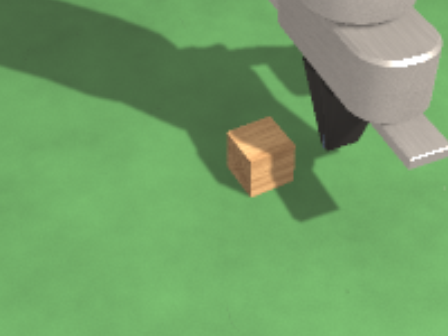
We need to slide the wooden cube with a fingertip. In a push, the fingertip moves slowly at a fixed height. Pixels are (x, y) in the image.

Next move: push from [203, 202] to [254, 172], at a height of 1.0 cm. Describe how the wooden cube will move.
It slides, and turns counterclockwise by about 20° (seen from above).
